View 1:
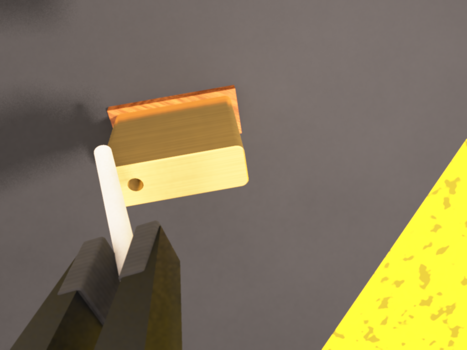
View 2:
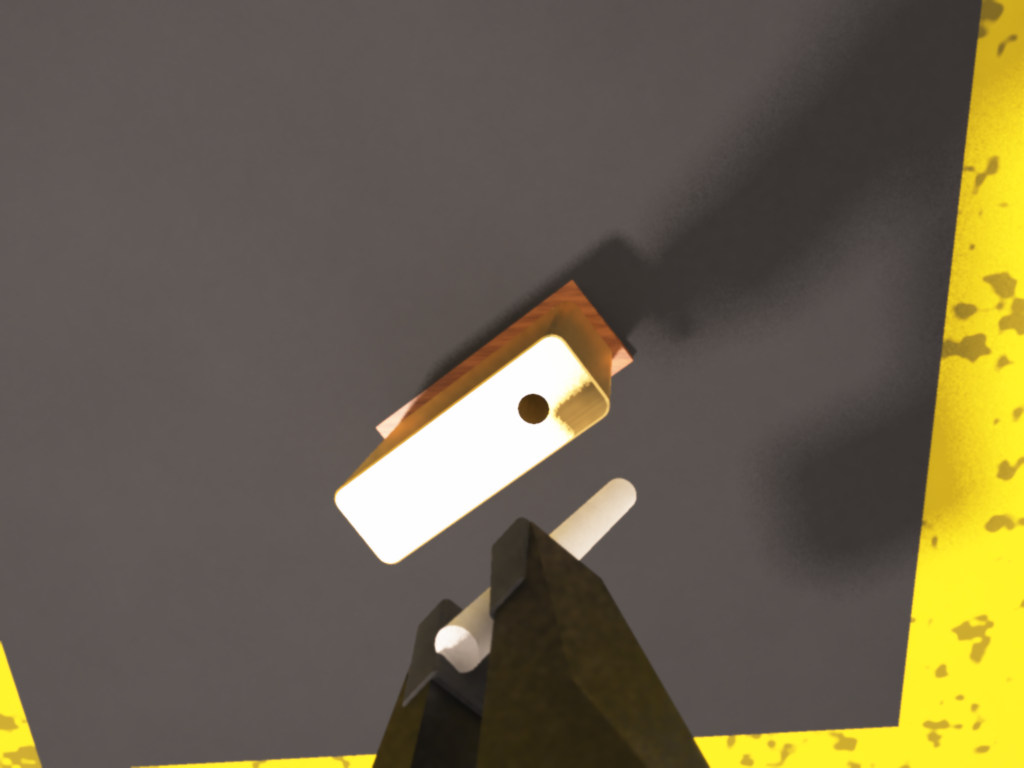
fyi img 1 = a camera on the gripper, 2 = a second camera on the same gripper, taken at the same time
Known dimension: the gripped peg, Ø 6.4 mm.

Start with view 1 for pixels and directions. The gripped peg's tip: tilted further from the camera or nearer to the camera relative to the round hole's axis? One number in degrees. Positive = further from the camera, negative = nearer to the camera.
-4
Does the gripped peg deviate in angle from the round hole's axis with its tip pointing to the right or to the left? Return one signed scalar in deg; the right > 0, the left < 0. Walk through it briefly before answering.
Tip at (102, 152)
30 mm back along its center line: (115, 206)
If it were straight, that would be at (88, 198)
The difference has a component of 28.3 px to the right
At about 3.21 px/mm, that's 28.3 / 3.21 = 8.8 mm
Its rear end leans asin(8.8 / 30) = 17° that way, so its tip points to the left
So: -17
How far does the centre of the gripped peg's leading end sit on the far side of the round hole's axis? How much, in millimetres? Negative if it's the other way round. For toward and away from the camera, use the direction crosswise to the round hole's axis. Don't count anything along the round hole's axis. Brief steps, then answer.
View 1: tip at (102, 152), round hole at (135, 184)
View 2: tip at (620, 494), round hole at (533, 409)
Let g be the gap along the axis, d the offset away from view 1's camera, and s the offset to the right in view 1
s ≈ -15.3 mm
In view 1 it looks -10.5 mm out along the axis: 0.57 g + 0.82 d + 0.06 s = -10.5
In view 2 it looks 9.5 mm out along the axis: 0.26 g - 0.83 d + 0.5 s = 9.5
Solving: g = 8.9 mm, d = -17.9 mm
So: -17.9
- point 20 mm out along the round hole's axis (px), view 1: (130, 213)
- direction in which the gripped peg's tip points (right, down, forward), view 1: [-0.35, -0.64, 0.68]
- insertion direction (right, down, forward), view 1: [-0.11, -0.54, 0.83]
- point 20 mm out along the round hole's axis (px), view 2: (523, 435)
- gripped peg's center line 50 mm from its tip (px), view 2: (518, 591)
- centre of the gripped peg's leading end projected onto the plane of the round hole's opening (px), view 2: (620, 479)
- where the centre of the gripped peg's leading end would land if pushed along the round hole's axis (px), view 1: (106, 141)
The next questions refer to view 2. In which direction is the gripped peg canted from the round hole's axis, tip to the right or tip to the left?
right
